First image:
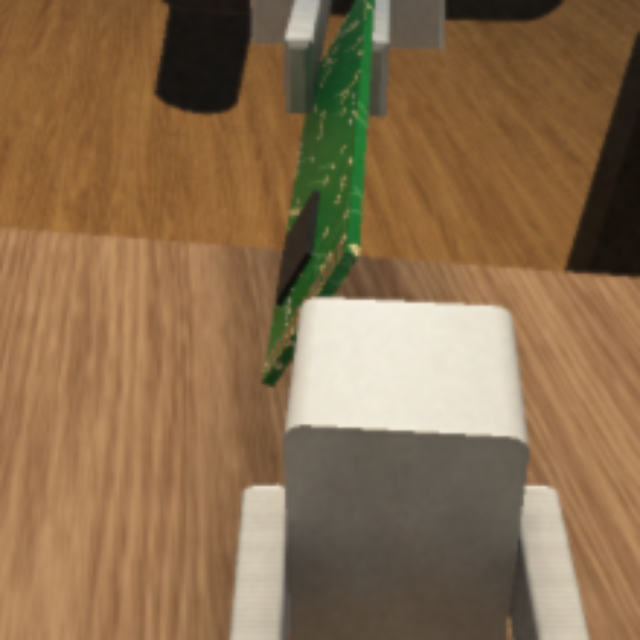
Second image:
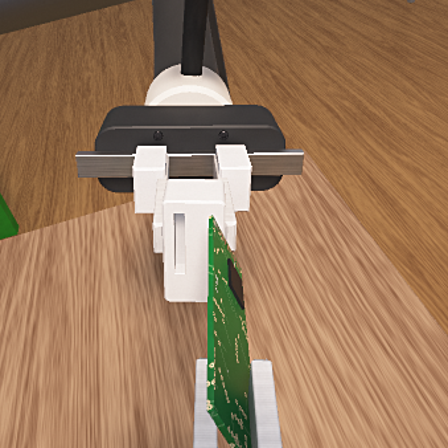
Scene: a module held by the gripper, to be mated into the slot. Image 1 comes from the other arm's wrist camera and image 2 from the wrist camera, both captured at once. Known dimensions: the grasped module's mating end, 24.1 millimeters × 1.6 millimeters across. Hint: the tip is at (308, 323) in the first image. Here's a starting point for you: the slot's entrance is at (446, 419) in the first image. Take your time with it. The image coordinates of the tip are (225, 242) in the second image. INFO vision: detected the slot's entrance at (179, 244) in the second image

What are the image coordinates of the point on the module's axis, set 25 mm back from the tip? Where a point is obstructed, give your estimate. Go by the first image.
(324, 186)
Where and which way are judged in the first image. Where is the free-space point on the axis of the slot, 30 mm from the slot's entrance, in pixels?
(438, 235)
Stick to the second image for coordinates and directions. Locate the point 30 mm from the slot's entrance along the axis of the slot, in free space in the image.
(173, 306)
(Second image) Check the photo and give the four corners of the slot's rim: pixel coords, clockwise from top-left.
(173, 213), (184, 213), (184, 274), (174, 273)
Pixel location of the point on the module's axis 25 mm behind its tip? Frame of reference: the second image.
(227, 295)
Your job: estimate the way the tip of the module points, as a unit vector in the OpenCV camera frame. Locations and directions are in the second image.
[0.02, -0.37, 0.93]
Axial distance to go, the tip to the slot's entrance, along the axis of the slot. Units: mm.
7 mm
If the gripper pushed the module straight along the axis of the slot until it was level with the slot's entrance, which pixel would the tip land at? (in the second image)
(224, 231)
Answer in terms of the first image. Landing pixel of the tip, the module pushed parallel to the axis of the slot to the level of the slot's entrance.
(302, 371)
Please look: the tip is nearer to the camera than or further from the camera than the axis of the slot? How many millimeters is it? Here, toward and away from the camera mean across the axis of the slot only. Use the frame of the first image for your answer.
6 mm nearer
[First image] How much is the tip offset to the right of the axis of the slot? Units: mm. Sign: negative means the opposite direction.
-16
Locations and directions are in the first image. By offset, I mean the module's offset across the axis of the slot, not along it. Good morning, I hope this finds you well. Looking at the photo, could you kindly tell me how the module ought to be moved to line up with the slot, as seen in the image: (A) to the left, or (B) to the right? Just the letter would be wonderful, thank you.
B
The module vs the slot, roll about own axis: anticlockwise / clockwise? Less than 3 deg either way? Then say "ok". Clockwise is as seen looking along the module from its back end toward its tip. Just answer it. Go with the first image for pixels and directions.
Anticlockwise
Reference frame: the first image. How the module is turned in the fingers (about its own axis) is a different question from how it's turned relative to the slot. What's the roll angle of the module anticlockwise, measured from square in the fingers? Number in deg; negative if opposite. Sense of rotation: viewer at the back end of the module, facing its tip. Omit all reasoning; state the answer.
25
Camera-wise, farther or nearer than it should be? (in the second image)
Nearer
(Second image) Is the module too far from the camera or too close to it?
Too close to the camera, by 7 mm.
